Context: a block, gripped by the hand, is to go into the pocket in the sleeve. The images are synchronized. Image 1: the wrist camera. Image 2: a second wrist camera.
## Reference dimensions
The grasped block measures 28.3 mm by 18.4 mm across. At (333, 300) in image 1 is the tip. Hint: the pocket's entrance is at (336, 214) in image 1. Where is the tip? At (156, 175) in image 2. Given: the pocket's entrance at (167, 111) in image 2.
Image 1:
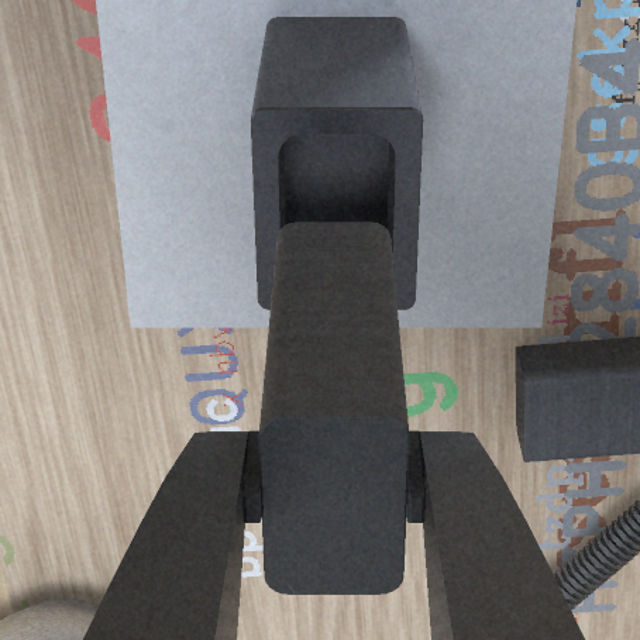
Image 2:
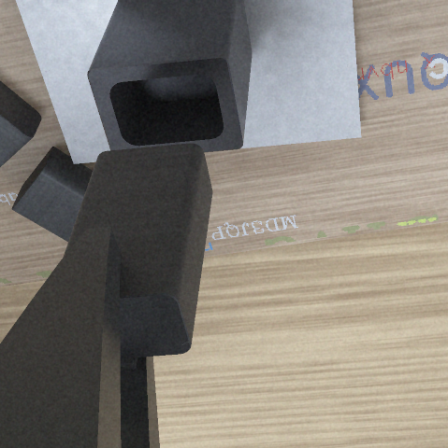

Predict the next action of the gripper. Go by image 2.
It's lined up and straight, so slide it straight in.
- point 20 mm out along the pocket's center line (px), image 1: (337, 261)
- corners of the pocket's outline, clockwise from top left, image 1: (277, 133), (396, 133), (391, 289), (281, 289)
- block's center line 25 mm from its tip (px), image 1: (334, 378)
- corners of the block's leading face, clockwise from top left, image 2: (94, 151), (202, 141), (214, 199), (113, 208)
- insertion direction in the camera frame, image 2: [0.00, -0.67, 0.74]
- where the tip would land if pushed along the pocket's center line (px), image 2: (171, 112)
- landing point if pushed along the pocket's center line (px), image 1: (333, 219)
